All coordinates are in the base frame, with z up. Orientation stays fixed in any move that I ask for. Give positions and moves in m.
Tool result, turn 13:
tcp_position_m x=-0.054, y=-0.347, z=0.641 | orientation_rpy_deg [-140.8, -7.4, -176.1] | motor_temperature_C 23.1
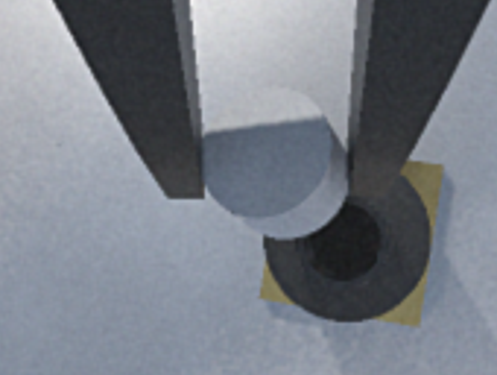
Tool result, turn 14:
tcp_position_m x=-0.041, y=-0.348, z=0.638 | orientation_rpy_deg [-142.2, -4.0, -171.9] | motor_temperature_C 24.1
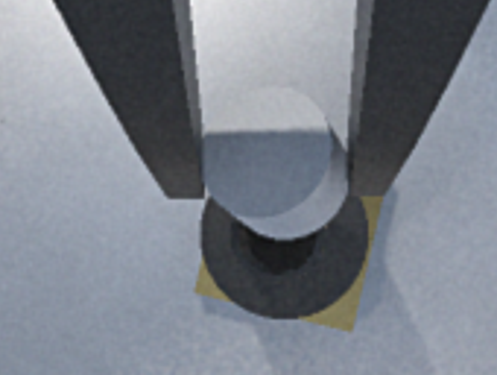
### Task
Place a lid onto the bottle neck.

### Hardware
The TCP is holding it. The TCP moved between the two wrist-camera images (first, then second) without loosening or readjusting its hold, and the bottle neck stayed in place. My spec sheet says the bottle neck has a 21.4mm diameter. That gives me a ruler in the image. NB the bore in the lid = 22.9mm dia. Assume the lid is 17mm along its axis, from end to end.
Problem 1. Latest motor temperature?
24.1 C
